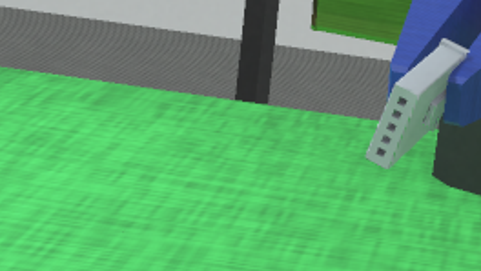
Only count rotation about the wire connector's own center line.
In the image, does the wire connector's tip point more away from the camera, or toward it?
toward
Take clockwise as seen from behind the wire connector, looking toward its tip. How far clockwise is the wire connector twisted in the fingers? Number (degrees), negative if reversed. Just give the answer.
-16
